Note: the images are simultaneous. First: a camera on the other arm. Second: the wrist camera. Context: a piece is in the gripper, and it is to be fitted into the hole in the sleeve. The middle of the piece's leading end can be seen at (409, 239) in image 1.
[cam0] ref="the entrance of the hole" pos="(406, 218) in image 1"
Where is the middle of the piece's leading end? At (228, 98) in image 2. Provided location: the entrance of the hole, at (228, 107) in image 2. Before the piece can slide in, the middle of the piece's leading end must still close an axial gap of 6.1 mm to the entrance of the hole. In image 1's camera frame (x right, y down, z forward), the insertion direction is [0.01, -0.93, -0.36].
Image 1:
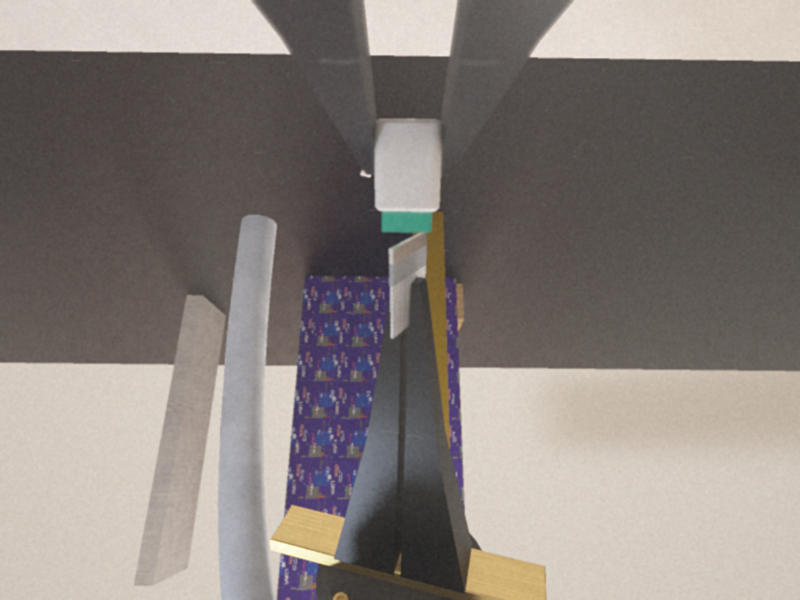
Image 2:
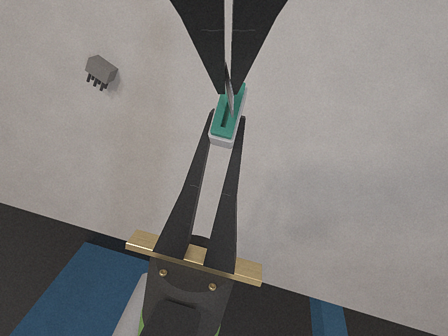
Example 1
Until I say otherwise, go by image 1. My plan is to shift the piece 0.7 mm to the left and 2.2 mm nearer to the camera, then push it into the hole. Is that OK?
No. Twist the piece 27° clockwise, as seen from its back end. Then make that move, and guide it straight in.

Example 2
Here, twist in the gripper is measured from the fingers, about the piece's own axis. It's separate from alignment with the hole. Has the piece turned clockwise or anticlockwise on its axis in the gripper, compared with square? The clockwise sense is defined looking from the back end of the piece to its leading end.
Anticlockwise
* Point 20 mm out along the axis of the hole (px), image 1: (405, 290)
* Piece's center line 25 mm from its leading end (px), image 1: (408, 323)
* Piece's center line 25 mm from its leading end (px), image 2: (227, 72)
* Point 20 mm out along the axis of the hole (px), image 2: (228, 91)
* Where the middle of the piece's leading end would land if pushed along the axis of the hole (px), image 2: (227, 103)
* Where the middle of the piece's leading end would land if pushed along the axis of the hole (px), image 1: (409, 216)
